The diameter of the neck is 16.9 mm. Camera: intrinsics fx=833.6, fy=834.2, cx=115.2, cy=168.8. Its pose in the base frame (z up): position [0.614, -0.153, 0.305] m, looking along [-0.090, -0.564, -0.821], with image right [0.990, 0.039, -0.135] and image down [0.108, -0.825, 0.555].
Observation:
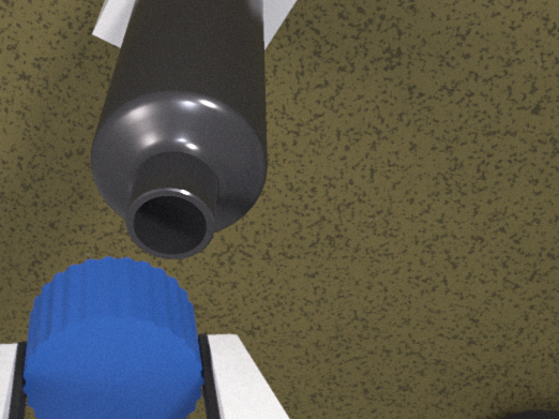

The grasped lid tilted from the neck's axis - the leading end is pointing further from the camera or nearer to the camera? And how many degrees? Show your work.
If it were straight, the grasped lid would be seen about 45° from end-on
It's seen about 41° from end-on
Its back end leans 45 - 41 = 4° nearer to the camera, so its leading end points further from the camera
So: further, 4°

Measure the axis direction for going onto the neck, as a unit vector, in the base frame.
[0.00, 0.00, -1.00]

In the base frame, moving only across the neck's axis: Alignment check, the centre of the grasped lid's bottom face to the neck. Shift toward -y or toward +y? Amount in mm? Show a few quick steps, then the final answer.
Move to the right ≈ 6.6 mm, along [1.00, -0.06, 0.00]
Move further from the camera ≈ 11.5 mm, along [-0.06, -1.00, 0.00]
y: 6.6 × -0.06 + 11.5 × -1.0 = -11.9 mm
So: -y, 11.9 mm

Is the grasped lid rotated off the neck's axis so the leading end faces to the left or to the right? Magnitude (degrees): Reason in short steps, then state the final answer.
Leading end at (112, 323)
10 mm back along its center line: (113, 373)
If it were straight, that would be at (101, 376)
The difference has a component of 10.7 px to the right
At about 7.59 px/mm, that's 10.7 / 7.59 = 1.4 mm
Its back end leans asin(1.4 / 10) = 8° that way, so its leading end points to the left
So: left, 8°

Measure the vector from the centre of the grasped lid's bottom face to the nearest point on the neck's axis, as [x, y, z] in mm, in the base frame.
[5.9, -11.9, 0.0]

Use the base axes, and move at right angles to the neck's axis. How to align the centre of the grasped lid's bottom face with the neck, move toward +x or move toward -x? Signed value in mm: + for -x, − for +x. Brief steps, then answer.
Move to the right ≈ 6.6 mm, along [1.00, -0.06, 0.00]
Move further from the camera ≈ 11.5 mm, along [-0.06, -1.00, 0.00]
x: 6.6 × 1.0 + 11.5 × -0.06 = 5.9 mm
So: -5.9

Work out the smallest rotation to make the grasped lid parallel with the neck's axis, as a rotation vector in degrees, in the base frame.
[4, -8, 0]

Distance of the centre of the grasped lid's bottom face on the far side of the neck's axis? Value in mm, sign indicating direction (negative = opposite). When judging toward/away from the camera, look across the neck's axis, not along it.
-11.5
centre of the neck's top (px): (169, 225)
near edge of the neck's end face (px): (176, 189)
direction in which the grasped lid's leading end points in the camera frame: [-0.01, -0.50, 0.86]
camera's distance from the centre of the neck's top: 15.7 cm
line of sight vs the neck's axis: 38°
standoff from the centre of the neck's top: 39.1 mm
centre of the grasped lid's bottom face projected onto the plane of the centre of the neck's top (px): (142, 170)
